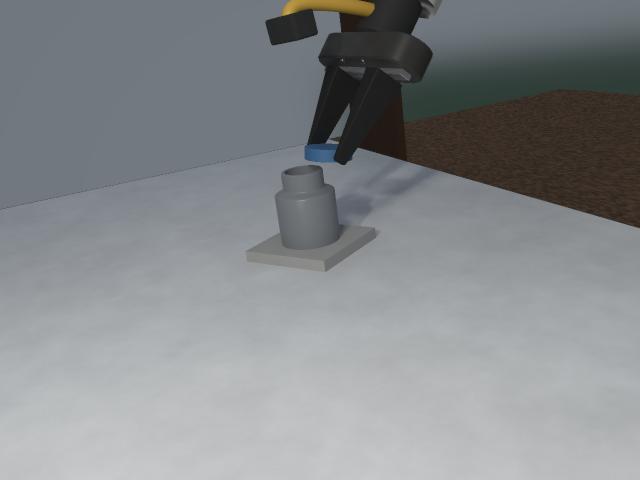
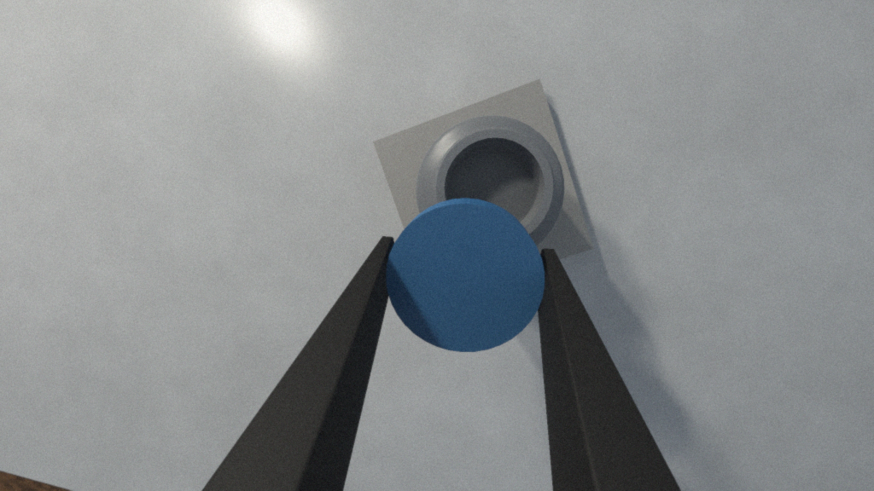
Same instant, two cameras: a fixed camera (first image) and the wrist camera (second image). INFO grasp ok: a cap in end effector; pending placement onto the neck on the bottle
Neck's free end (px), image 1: (301, 170)
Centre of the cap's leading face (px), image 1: (328, 158)
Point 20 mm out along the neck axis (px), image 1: (298, 150)
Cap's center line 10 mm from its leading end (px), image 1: (328, 148)
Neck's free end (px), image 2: (493, 188)
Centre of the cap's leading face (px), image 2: (464, 268)
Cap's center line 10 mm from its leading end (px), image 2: (463, 279)
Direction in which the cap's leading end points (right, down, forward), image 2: [0.10, -0.25, 0.96]
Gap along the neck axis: 6 mm
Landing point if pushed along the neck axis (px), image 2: (464, 265)
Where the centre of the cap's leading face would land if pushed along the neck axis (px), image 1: (329, 165)
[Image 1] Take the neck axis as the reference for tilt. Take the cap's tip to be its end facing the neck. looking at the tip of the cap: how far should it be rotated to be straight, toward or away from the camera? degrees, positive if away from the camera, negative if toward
+3.7°
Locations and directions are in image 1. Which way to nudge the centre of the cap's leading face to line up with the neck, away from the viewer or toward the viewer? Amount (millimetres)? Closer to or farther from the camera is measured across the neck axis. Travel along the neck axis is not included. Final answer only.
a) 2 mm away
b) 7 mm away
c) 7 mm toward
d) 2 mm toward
c
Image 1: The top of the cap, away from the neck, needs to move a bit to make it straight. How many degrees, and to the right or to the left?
8.0° to the left
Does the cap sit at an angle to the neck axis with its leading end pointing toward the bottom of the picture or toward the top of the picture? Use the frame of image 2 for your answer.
Up
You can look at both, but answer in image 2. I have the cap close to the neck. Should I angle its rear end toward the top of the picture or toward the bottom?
Top
